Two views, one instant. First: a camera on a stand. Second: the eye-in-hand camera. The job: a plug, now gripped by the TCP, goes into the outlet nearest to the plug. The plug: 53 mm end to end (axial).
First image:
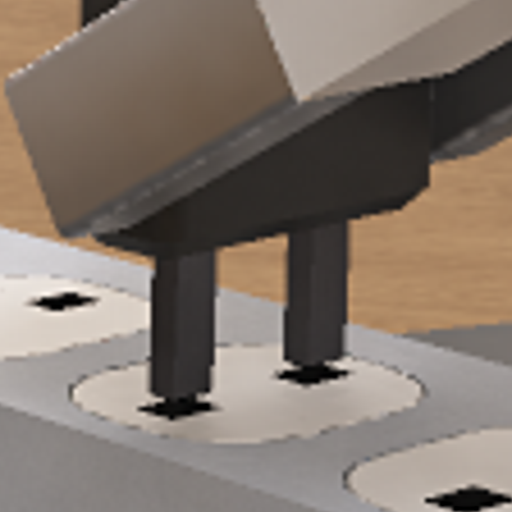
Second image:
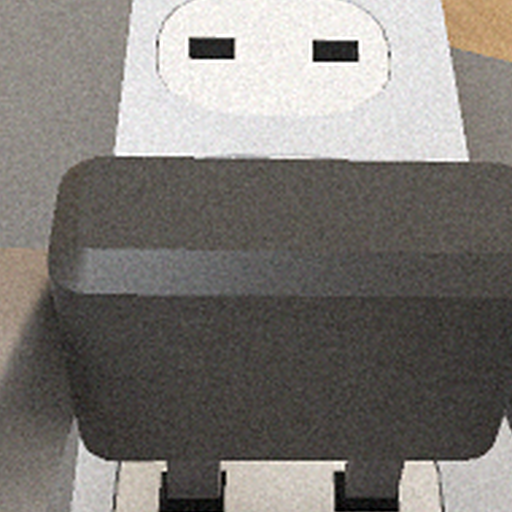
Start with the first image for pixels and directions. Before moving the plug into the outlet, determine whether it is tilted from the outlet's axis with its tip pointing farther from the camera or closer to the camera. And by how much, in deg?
0 degrees
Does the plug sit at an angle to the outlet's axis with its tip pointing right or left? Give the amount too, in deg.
0 degrees
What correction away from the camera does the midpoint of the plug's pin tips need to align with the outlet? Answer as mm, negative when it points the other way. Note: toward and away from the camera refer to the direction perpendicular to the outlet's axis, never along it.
-0.4
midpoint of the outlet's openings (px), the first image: [246, 391]
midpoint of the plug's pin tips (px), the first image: [248, 378]
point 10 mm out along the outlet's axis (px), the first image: [249, 308]
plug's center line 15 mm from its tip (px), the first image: [252, 254]
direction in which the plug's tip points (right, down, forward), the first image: [0.02, 0.97, 0.25]
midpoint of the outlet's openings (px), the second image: [279, 492]
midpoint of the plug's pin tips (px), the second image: [283, 485]
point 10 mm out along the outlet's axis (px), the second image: [282, 452]
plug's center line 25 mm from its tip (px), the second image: [291, 376]
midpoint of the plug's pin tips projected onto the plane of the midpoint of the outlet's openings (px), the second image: [282, 490]
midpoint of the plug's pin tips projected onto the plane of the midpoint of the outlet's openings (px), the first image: [247, 390]
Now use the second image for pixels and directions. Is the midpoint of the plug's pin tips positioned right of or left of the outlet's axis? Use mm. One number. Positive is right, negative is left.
0.4
